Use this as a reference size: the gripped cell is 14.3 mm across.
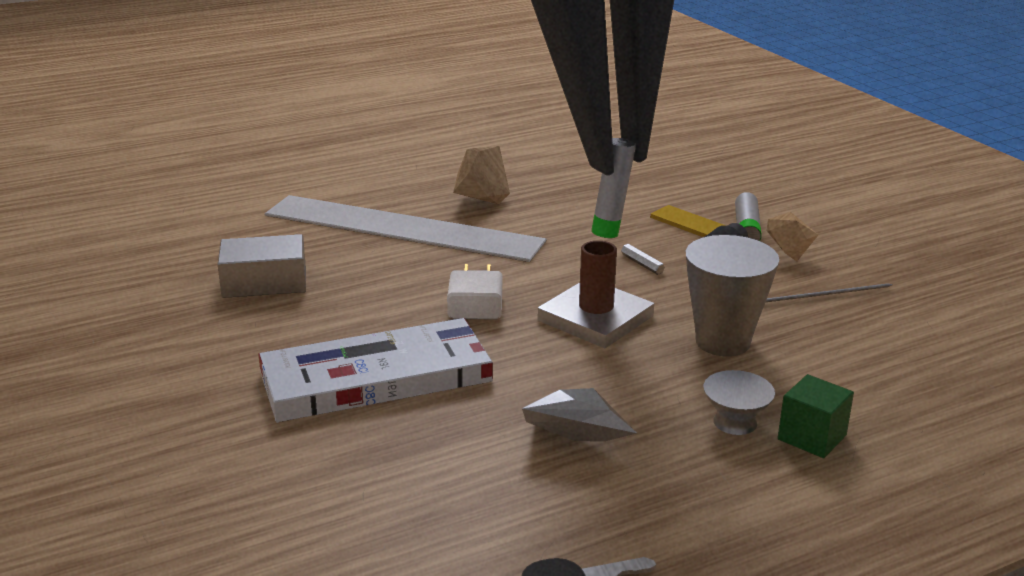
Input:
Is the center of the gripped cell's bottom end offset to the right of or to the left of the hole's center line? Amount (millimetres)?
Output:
Right, 3 mm

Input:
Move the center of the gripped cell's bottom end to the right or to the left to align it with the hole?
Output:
Left

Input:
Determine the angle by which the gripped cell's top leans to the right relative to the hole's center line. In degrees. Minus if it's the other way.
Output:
8

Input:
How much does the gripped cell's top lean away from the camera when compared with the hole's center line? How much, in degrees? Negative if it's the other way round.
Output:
5

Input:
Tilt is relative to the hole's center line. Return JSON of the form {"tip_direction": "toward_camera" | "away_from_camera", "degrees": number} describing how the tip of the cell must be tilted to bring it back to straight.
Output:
{"tip_direction": "away_from_camera", "degrees": 5}
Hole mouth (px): [599, 248]
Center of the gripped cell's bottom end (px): [604, 233]
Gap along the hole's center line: 7 mm
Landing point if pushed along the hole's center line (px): [604, 246]
